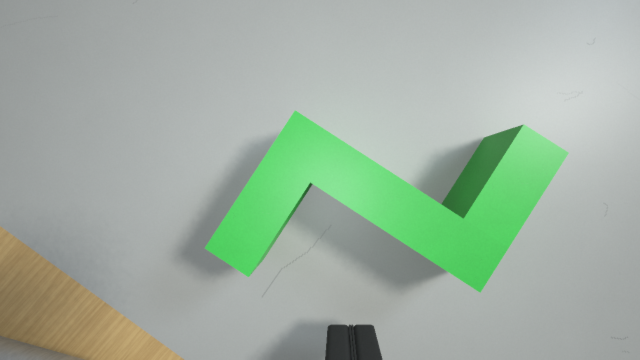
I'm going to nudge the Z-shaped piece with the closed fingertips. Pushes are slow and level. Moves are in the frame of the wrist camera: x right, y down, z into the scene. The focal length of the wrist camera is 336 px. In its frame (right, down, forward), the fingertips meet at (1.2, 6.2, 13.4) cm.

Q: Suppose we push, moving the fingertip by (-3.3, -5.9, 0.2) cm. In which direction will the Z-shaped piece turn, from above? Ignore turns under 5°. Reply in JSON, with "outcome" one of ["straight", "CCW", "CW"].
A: {"outcome": "CW"}

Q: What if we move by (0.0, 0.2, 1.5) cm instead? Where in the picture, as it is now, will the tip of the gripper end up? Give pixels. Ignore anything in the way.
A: (347, 324)

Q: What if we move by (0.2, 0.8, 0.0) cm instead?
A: (355, 354)
